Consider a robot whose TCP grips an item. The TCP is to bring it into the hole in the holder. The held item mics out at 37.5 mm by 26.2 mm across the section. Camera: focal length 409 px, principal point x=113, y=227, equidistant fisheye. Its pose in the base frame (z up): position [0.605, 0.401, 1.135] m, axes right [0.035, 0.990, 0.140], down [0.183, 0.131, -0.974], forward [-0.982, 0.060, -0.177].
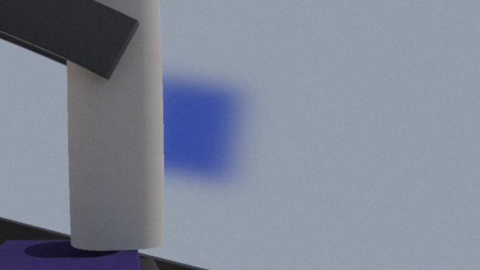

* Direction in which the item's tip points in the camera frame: [0.02, 0.99, 0.17]

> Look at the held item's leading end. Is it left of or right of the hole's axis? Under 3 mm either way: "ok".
Right

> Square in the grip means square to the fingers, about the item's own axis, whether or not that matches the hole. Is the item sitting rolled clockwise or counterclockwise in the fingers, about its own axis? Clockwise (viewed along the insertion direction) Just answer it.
Counterclockwise

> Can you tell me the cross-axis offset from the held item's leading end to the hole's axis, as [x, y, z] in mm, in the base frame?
[7.0, -17.5, -2.8]
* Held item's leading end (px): x=117, y=242

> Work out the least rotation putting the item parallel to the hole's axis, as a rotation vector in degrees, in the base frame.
[0, 1, 0]

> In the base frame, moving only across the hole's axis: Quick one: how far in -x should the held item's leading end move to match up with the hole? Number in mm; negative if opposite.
-7

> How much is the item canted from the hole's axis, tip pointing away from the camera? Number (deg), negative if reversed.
-1
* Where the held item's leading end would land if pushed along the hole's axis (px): x=117, y=243
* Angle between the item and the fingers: 60°

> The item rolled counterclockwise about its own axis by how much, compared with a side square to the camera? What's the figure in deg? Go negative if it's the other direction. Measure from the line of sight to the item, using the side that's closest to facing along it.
2

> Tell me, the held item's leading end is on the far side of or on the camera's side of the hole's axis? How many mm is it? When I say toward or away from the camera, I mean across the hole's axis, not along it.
Far side, 7 mm

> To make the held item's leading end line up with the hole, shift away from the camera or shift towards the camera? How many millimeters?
Towards, 7 mm
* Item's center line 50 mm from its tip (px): x=115, y=117

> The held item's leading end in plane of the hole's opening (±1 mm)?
Yes
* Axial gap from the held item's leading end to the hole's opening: 0 mm
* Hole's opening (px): x=72, y=248
